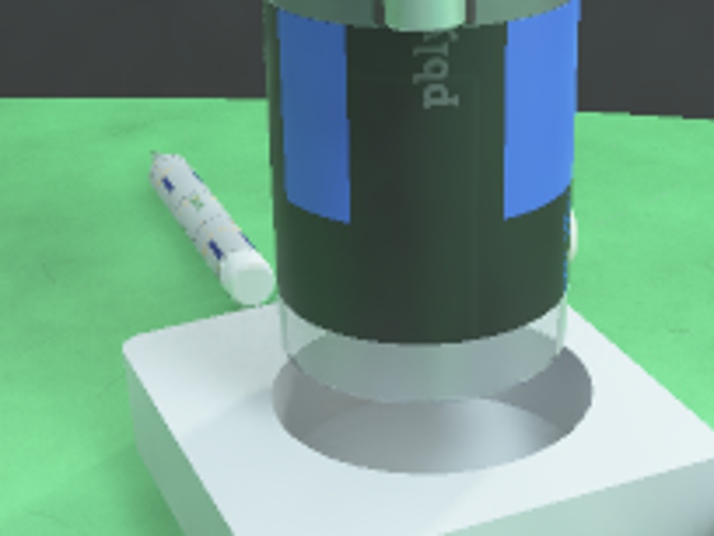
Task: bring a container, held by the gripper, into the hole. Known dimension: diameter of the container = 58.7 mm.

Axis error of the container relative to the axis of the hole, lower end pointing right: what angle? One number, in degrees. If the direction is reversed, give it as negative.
-1
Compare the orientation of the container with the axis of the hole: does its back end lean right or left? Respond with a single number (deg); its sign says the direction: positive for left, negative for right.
-1
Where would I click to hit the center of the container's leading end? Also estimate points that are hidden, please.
(423, 337)
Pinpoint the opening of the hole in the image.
(431, 386)
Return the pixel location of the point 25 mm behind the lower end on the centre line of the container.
(422, 227)
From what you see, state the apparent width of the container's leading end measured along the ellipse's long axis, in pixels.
264
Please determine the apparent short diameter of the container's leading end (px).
124
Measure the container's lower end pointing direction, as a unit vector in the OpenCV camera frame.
[-0.01, 0.81, 0.58]
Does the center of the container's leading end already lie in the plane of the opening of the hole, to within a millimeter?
No
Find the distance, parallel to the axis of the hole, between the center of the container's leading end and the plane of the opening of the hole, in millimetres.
11.7 mm
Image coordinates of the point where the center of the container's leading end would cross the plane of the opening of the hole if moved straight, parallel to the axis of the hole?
(424, 386)
